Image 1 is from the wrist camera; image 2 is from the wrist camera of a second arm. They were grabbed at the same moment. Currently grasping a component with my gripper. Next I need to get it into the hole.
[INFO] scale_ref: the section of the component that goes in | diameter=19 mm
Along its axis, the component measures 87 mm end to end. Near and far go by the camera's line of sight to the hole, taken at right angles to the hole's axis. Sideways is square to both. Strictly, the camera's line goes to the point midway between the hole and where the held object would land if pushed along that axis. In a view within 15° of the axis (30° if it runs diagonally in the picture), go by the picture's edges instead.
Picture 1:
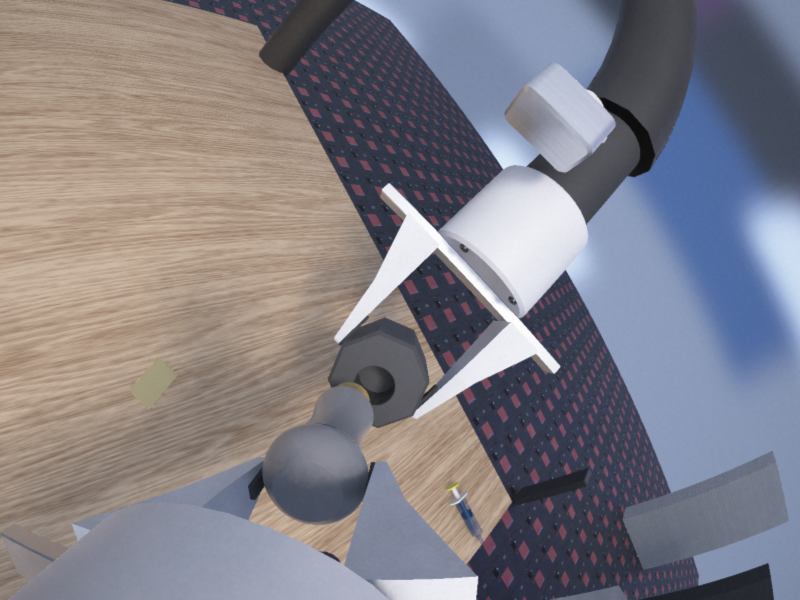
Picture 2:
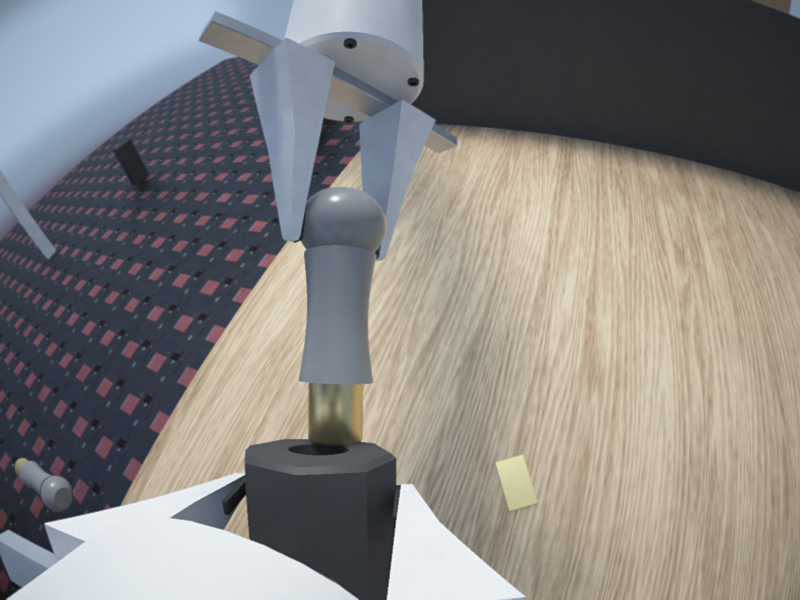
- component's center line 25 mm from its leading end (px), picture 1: (341, 418)
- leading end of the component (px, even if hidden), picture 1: (350, 400)
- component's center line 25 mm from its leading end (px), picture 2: (336, 368)
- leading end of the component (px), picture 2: (335, 440)

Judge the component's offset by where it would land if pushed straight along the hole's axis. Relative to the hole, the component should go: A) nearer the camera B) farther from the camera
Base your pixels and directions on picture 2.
A

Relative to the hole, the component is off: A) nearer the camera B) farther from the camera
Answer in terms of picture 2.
B
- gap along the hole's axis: 0.6 mm
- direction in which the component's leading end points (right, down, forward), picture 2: [-0.02, 0.99, -0.15]
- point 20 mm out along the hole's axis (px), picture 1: (370, 399)
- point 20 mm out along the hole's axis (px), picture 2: (318, 386)
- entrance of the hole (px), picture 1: (374, 386)

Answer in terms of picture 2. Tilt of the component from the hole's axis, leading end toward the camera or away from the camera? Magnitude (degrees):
1° away
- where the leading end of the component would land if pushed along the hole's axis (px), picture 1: (350, 400)
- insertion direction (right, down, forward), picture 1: [0.02, -0.09, 1.00]

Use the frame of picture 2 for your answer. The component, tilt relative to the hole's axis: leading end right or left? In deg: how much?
1° left

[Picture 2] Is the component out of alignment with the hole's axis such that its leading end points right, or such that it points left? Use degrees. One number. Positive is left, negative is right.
1
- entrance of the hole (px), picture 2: (318, 448)

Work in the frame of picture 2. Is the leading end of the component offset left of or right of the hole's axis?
right
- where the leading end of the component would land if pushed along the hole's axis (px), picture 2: (335, 441)
